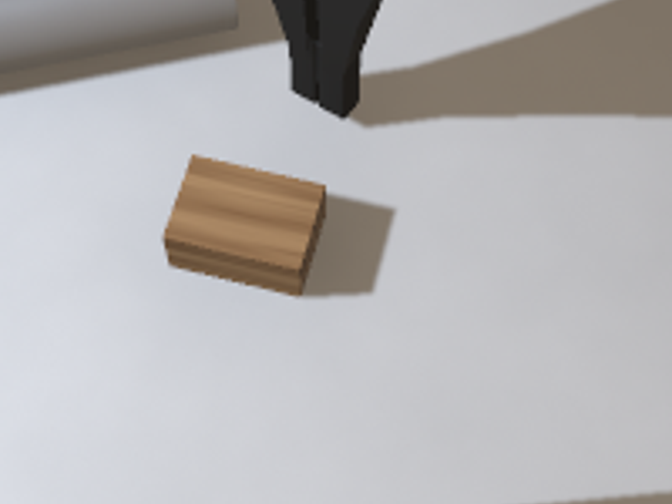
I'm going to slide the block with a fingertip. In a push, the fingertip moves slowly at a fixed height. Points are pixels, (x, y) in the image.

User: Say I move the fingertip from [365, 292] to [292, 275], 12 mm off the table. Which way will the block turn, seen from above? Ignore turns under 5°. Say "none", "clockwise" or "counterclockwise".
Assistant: clockwise
